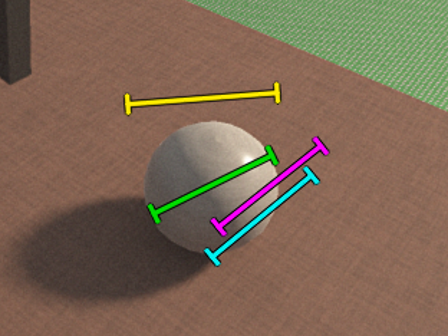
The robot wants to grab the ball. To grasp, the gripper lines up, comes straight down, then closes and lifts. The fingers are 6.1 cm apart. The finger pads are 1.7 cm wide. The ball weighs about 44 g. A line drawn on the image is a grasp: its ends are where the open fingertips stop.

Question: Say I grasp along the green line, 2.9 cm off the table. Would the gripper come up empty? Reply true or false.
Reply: false
